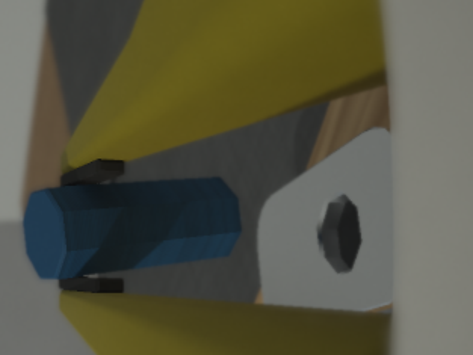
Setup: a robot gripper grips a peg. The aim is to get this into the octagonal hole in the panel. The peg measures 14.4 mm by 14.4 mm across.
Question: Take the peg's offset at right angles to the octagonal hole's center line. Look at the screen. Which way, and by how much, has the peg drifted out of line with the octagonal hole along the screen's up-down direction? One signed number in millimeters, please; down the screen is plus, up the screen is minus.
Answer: -3 mm
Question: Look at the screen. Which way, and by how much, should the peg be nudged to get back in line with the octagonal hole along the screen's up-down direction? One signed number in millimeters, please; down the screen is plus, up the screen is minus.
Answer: +3 mm
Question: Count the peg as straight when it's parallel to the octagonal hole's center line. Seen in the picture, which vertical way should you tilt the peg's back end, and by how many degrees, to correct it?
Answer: Up, 5°
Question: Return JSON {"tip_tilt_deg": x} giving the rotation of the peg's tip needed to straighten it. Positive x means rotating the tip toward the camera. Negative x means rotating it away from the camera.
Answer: {"tip_tilt_deg": 17}
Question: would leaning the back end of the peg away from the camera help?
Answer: yes
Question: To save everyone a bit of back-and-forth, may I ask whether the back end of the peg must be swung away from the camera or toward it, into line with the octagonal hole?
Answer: Away
